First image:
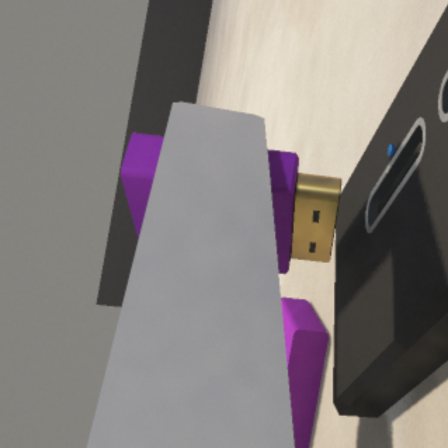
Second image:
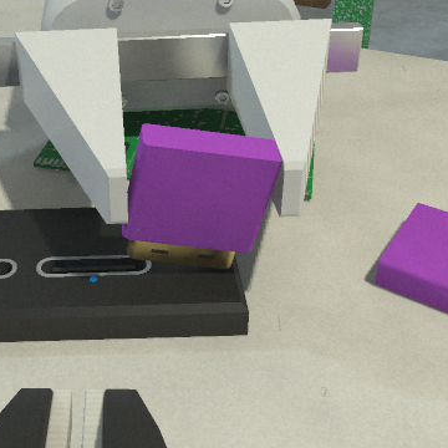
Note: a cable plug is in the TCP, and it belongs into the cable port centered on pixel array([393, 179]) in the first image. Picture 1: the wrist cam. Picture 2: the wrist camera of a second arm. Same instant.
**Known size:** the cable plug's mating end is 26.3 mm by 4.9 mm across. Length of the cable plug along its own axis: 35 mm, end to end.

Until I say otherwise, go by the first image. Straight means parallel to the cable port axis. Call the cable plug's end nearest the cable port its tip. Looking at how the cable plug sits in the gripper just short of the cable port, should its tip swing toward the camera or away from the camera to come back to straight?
Its tip should swing 12.1° away from the camera.
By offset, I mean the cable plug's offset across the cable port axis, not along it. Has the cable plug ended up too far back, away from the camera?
Yes
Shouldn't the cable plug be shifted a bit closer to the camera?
Yes
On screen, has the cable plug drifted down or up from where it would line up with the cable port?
Down
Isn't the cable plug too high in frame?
No
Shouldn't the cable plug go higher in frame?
Yes
